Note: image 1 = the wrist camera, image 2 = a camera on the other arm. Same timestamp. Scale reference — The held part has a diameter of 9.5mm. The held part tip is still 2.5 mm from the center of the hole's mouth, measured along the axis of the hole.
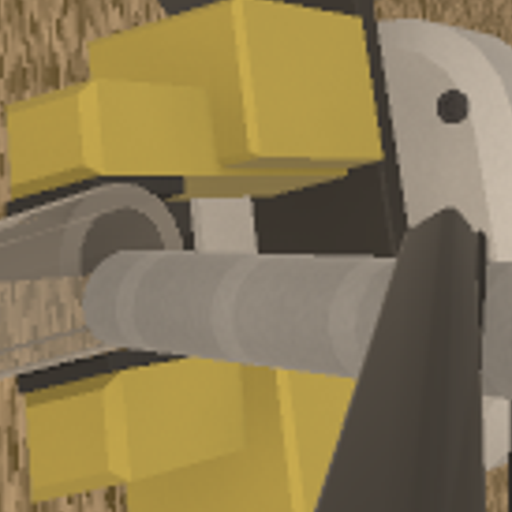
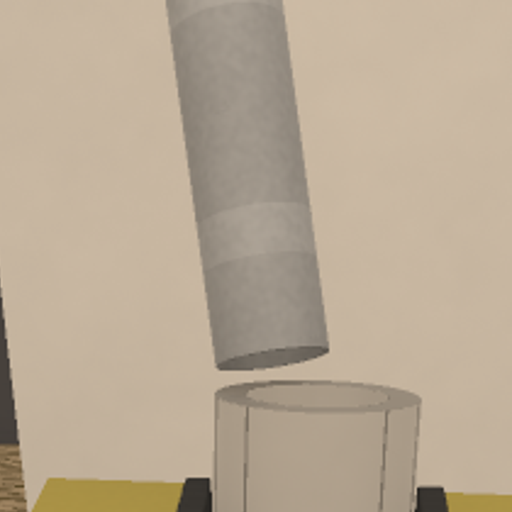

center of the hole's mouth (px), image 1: (124, 262)
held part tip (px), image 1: (127, 297)
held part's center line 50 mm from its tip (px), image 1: (402, 320)
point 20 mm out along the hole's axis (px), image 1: (258, 222)
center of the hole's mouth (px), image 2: (317, 395)
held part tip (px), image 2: (272, 359)
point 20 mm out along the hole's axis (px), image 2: (329, 130)
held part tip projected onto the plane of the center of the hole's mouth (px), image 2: (271, 389)
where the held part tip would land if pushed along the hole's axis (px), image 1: (110, 302)
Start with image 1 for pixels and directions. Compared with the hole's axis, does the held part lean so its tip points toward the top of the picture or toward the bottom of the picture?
up
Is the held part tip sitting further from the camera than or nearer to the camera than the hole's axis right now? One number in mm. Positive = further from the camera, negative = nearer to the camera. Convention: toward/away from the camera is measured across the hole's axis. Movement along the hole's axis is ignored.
-2.7
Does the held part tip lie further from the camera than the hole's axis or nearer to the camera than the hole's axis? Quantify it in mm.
nearer, 2.7 mm
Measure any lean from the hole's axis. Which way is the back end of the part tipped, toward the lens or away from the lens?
Toward the lens
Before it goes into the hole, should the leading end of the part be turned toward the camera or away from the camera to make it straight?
toward
